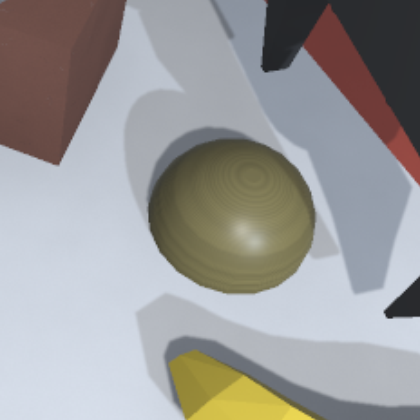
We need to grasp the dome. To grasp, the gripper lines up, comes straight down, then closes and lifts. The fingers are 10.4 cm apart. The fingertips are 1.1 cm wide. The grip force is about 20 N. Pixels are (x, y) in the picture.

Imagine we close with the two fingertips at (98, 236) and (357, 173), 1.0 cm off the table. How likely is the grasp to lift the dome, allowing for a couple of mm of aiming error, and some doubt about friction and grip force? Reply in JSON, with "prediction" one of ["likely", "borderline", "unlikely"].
{"prediction": "likely"}
